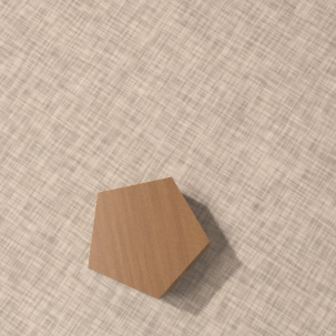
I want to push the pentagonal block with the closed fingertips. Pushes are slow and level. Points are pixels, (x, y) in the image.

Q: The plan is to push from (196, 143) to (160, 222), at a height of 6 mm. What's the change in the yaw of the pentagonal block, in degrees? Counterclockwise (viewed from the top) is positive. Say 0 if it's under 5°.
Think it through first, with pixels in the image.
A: In the image, it goes mostly down.
The center of mass is at (149, 238).
The push's line passes through the center of mass.
Pushing down, through the center of mass, slides it with almost no turn.
Answer: 0
